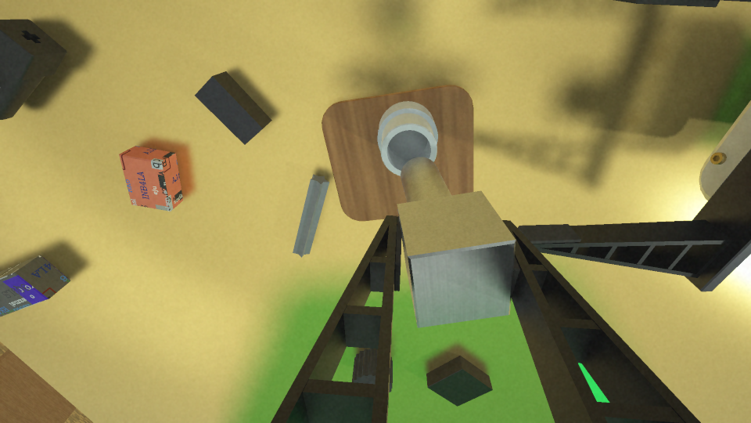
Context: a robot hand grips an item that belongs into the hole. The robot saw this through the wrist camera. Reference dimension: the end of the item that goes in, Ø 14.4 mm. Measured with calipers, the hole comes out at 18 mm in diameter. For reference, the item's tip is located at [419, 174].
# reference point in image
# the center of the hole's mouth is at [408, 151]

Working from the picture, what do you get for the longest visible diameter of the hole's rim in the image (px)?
44
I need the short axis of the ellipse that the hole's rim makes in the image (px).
41
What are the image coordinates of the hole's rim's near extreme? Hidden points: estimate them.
[405, 130]
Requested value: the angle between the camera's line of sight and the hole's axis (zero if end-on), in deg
21
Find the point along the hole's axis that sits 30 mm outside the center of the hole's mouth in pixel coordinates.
[412, 184]
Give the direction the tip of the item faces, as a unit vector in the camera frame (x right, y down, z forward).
[-0.04, -0.51, 0.86]
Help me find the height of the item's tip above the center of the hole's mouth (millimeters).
12.5
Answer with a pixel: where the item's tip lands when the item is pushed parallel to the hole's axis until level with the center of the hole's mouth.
[417, 161]
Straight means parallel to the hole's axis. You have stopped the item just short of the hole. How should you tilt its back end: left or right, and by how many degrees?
Left, 5°
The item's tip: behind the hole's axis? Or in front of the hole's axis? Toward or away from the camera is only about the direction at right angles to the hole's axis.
behind
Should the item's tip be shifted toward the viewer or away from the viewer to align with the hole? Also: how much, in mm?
5.0 mm toward
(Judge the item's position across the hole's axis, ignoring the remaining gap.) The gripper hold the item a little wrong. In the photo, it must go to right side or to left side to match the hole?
Left side
